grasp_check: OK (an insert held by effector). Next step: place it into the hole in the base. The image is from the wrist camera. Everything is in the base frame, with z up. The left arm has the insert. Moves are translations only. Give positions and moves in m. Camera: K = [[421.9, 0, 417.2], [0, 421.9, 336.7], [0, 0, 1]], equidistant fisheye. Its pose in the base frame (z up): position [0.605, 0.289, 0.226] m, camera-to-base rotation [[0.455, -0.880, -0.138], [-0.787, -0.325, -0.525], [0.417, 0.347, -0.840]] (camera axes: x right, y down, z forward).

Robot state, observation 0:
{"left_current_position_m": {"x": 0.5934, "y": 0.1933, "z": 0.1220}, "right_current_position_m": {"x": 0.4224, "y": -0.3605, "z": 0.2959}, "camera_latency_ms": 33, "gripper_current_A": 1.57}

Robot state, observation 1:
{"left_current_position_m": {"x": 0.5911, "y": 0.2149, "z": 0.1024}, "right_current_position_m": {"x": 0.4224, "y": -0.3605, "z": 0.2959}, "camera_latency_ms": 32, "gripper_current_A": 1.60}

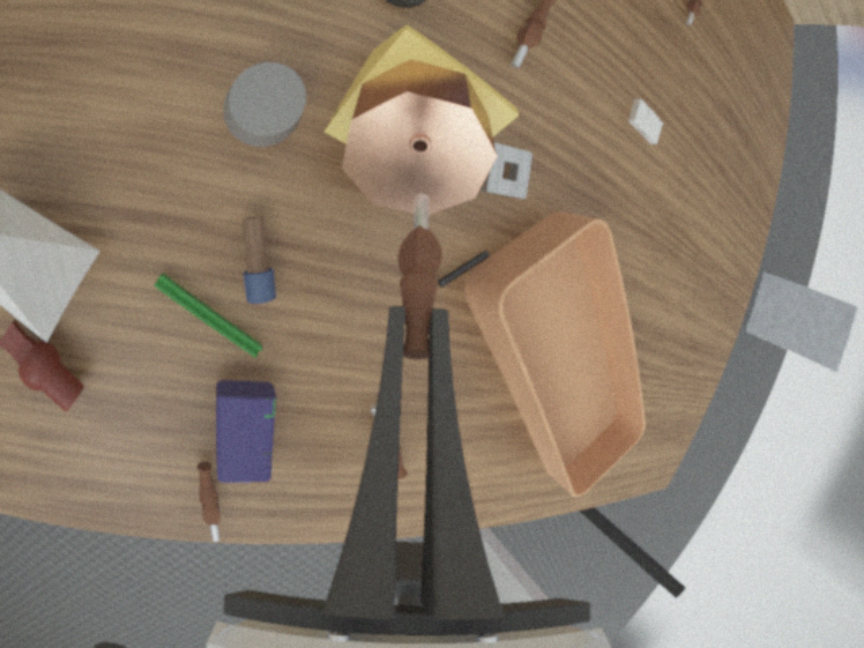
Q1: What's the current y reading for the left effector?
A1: 0.2149 m
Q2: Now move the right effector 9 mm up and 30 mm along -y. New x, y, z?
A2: {"x": 0.4224, "y": -0.3905, "z": 0.3049}
